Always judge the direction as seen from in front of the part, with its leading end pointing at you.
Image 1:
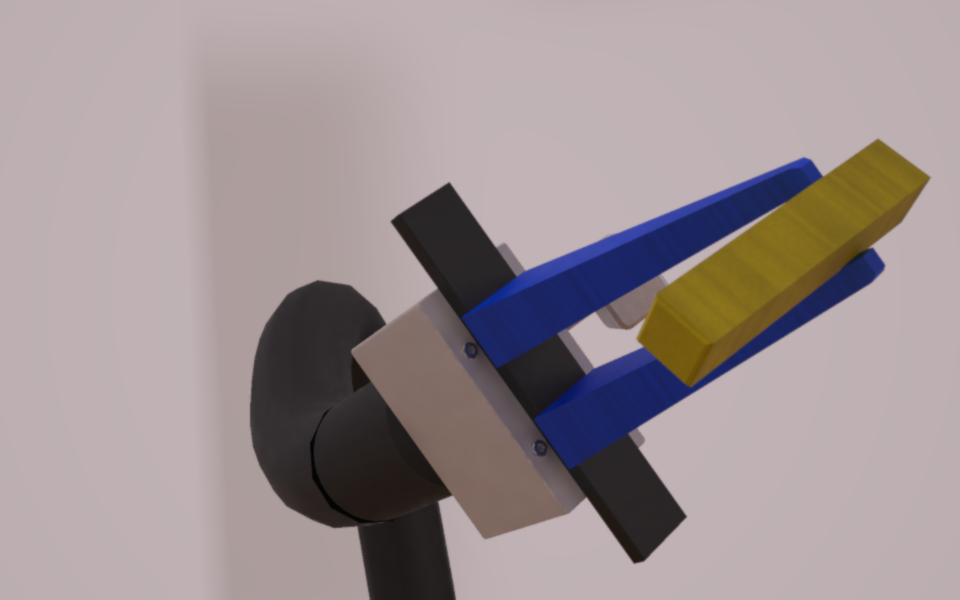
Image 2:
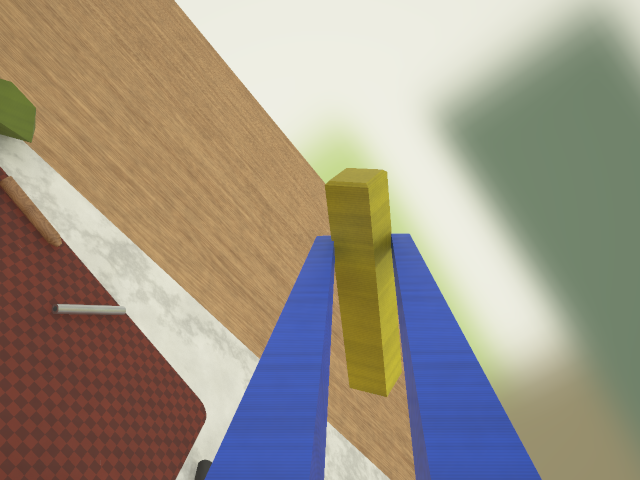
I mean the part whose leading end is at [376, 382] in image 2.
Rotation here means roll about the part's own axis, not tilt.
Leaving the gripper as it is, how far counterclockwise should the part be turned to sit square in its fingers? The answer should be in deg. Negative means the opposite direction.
-25
